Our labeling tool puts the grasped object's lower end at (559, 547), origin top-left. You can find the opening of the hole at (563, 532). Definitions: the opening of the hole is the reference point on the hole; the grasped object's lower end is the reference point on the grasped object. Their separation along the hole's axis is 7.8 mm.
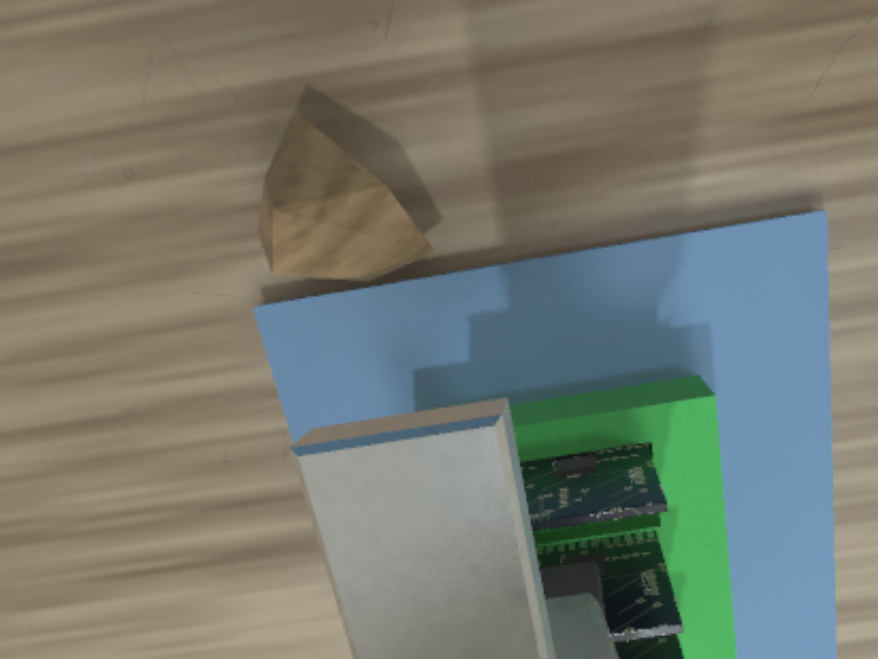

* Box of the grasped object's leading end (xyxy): [463, 529, 657, 565]
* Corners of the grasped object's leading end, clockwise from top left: (463, 557), (656, 529), (657, 537), (465, 565)
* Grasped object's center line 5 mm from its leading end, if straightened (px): (559, 558)

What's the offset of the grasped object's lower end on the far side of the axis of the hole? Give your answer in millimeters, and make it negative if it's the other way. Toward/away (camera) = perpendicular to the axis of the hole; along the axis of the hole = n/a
0
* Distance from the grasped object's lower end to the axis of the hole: 1 mm
